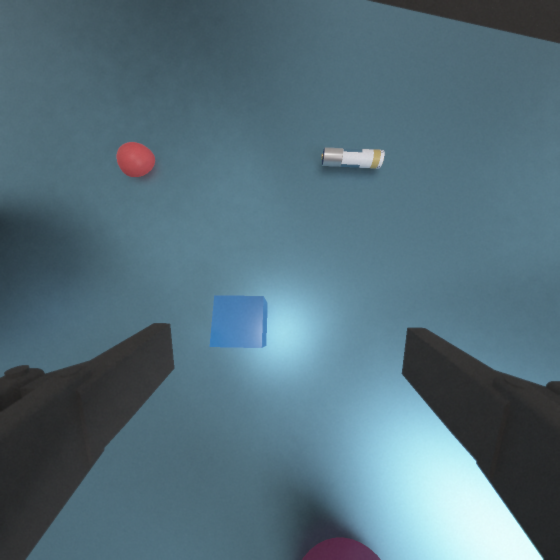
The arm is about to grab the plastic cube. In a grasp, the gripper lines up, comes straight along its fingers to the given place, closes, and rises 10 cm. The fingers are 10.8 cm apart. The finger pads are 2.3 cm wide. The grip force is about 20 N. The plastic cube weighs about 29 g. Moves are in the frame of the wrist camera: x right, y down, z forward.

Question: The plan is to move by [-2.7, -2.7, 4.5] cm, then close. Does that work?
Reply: Yes.

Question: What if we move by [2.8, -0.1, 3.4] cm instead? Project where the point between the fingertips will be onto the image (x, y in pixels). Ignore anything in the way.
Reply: [330, 331]

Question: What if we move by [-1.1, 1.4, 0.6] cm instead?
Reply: [263, 373]

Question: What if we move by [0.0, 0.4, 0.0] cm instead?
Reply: [287, 356]
